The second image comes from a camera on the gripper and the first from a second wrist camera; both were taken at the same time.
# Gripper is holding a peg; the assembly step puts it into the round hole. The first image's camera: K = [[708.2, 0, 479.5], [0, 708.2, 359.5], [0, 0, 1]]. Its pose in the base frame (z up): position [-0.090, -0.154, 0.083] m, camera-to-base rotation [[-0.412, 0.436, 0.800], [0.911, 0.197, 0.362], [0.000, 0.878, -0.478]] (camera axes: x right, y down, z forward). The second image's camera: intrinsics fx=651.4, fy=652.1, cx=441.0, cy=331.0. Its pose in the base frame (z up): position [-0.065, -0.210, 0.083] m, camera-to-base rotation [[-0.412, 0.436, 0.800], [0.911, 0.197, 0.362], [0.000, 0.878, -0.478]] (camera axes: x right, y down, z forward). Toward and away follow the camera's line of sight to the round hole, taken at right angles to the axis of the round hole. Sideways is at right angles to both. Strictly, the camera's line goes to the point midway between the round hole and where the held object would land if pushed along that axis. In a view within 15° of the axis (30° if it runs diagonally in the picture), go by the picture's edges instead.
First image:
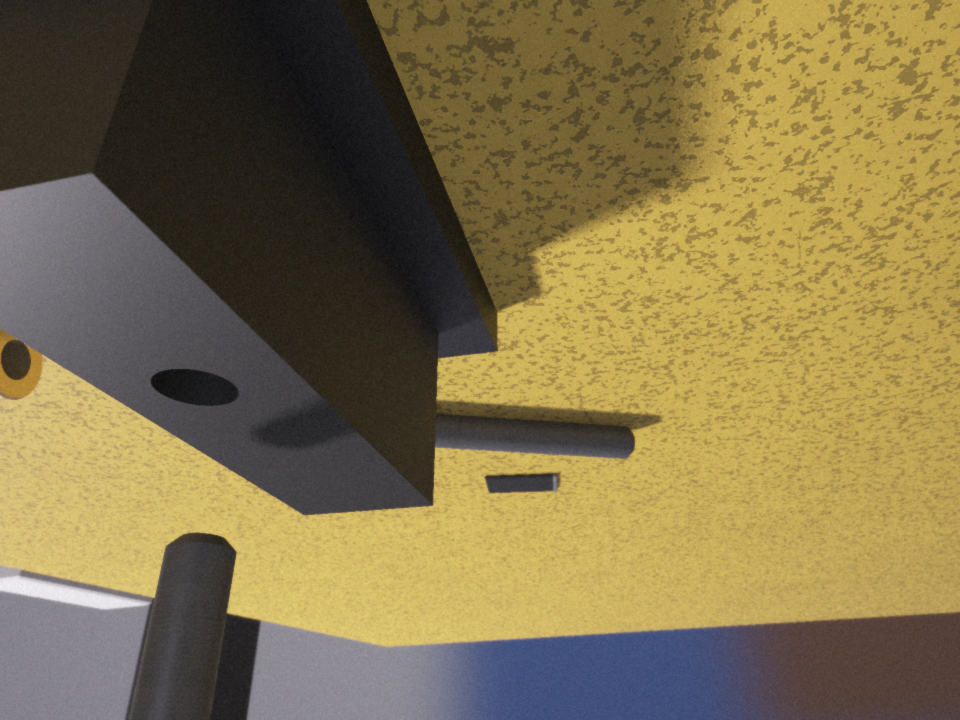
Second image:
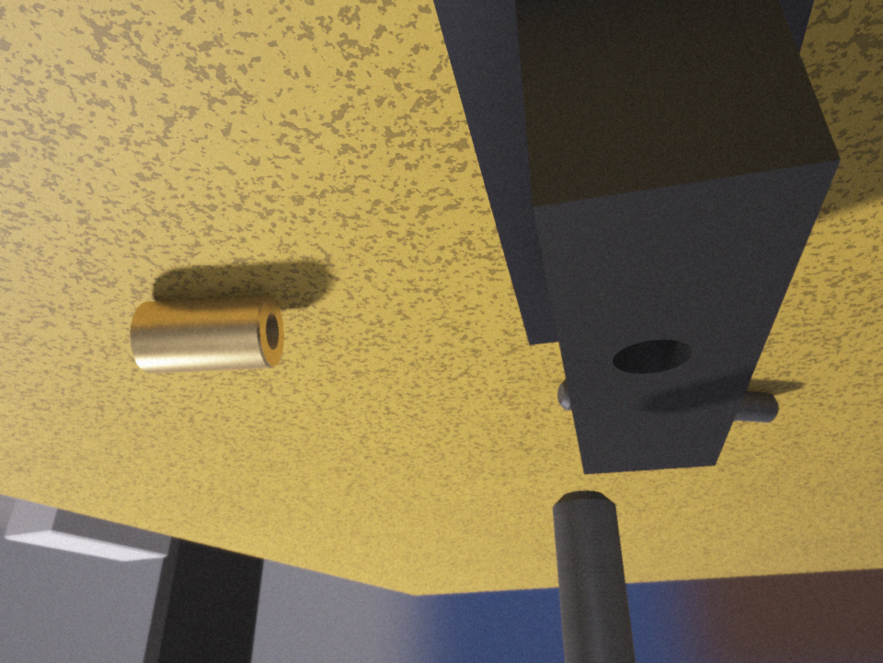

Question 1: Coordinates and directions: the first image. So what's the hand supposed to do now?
Move the peg 5 mm to the left and 25 mm nearer to the camera. Then guide it straight in.
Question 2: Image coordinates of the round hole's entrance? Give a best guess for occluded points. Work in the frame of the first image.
(195, 388)
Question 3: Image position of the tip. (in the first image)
(203, 538)
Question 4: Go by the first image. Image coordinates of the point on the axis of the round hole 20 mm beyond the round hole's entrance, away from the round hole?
(159, 557)
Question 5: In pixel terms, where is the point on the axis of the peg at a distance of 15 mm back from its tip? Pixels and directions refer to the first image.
(182, 651)
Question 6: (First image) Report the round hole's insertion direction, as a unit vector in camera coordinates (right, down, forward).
[0.00, -0.88, 0.48]
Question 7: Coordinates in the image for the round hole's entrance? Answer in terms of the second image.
(652, 357)
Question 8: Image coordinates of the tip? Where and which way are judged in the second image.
(582, 495)
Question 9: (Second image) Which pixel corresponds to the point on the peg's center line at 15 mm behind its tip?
(593, 599)
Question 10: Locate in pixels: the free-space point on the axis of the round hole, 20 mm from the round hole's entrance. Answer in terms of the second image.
(678, 513)
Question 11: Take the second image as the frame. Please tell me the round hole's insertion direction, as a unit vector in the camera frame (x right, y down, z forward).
[0.00, -0.88, 0.48]
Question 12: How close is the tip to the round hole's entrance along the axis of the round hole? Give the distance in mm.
12 mm
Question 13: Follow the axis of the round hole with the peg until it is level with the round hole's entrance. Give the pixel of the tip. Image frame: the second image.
(575, 425)
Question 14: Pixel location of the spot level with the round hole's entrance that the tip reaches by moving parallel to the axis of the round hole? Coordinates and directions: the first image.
(218, 462)
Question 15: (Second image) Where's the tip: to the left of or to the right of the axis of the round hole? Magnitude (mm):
12 mm left
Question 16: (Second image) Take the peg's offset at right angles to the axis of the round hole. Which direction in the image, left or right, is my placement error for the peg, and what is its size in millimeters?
Left, 12 mm
